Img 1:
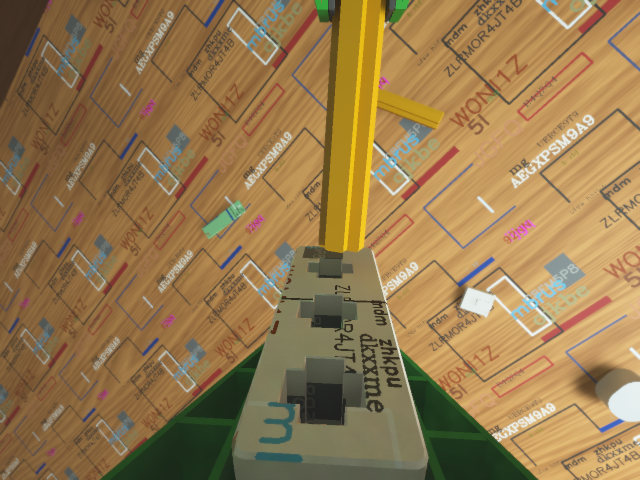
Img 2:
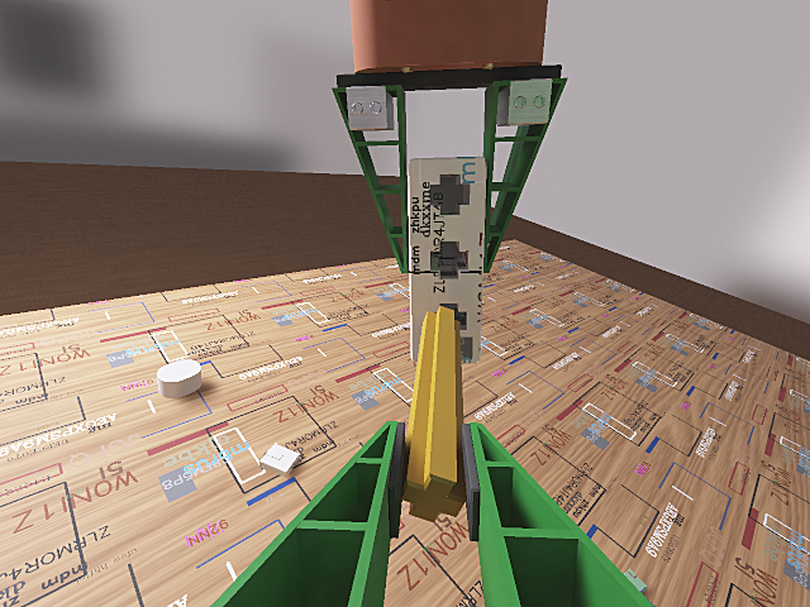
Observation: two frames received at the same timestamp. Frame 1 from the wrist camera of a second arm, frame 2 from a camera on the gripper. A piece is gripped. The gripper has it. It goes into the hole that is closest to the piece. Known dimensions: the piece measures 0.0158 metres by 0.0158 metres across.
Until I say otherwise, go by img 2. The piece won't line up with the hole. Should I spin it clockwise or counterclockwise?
Spin it 20° counterclockwise.

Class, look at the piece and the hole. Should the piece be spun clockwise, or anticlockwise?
anticlockwise

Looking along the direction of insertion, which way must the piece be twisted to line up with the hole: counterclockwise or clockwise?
counterclockwise

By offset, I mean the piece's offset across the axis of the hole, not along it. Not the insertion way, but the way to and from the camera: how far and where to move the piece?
3 mm farther from the camera

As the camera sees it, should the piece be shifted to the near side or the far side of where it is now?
the far side

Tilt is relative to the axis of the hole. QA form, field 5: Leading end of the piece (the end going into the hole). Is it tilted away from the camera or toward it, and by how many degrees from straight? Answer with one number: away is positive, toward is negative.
-9°

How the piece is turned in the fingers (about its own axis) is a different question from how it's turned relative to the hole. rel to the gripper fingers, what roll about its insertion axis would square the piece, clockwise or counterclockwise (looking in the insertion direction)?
counterclockwise

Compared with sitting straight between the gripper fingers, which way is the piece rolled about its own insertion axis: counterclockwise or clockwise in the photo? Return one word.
clockwise

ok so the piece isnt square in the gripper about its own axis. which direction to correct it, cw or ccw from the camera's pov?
ccw

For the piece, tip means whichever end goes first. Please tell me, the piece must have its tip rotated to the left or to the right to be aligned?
To the left.

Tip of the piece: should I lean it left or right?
Left.

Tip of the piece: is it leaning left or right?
Right.

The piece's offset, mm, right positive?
-4 mm
